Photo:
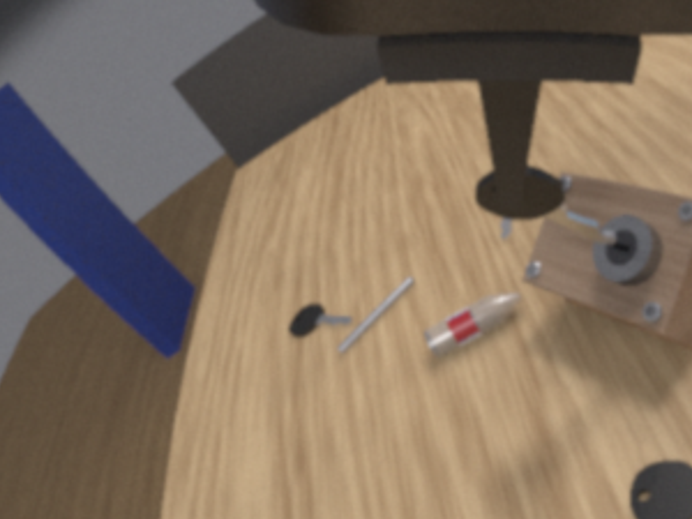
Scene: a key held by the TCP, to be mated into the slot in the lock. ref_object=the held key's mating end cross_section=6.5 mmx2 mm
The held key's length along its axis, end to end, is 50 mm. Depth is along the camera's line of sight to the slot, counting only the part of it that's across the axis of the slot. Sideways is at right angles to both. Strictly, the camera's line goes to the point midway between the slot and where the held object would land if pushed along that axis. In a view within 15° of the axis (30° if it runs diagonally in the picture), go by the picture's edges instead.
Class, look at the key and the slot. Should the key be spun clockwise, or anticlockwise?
clockwise

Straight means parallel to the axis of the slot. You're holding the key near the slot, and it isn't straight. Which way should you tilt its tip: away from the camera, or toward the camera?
away

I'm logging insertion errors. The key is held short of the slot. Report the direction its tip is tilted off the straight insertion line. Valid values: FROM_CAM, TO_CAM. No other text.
TO_CAM

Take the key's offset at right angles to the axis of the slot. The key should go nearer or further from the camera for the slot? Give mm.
Further, 2.6 mm.
